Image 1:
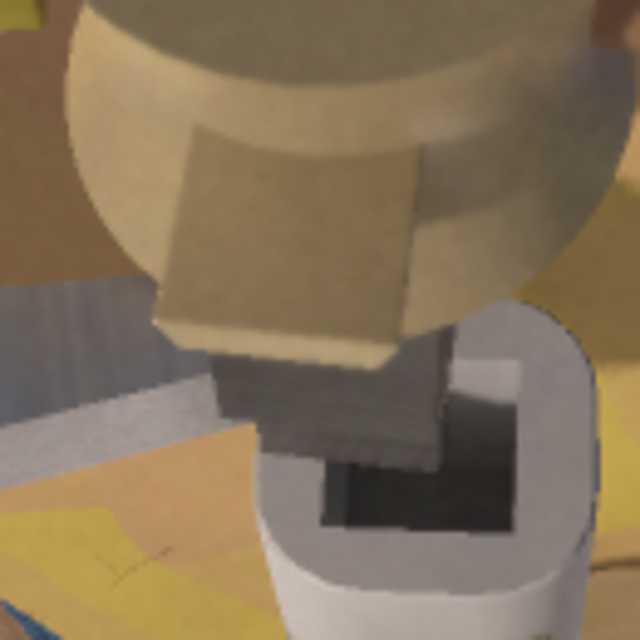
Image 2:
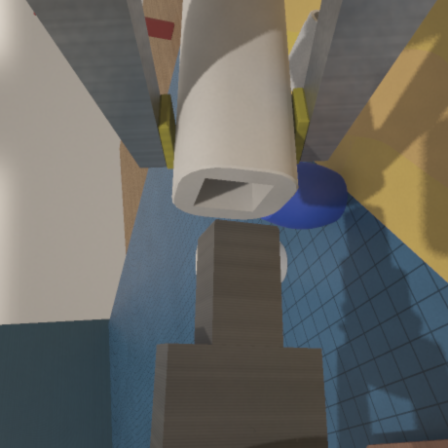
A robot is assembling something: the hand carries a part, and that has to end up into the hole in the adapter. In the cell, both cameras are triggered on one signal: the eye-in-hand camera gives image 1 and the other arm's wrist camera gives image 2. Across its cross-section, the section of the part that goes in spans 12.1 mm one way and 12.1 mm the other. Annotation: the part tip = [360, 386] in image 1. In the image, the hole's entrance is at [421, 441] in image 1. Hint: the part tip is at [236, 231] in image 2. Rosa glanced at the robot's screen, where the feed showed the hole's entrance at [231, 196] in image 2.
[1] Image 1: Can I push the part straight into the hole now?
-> No. Swing the part's rear end 2° to the left, pivoting on its tip. Roll it 4° anticlockwise, as seen from its rear end. Move the part 4 mm to the right. Then push it straight in.
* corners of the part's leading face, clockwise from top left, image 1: [289, 304], [452, 321], [434, 472], [265, 452]
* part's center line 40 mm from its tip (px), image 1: [349, 44]
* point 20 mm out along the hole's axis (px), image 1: [412, 312]
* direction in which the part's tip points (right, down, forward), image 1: [0.06, 0.49, 0.87]
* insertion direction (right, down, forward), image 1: [0.10, 0.49, 0.87]
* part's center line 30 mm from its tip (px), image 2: [236, 404]
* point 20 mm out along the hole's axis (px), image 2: [231, 292]
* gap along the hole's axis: 9 mm
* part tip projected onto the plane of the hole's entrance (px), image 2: [235, 188]
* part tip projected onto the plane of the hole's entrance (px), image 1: [366, 441]
